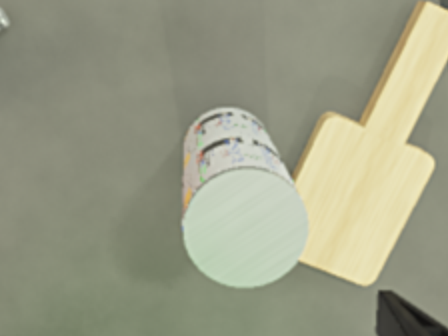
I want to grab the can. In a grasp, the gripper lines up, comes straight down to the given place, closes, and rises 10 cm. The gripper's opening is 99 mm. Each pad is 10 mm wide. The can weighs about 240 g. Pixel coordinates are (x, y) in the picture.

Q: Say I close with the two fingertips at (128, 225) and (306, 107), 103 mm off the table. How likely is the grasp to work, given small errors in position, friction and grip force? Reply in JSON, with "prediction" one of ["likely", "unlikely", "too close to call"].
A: {"prediction": "too close to call"}
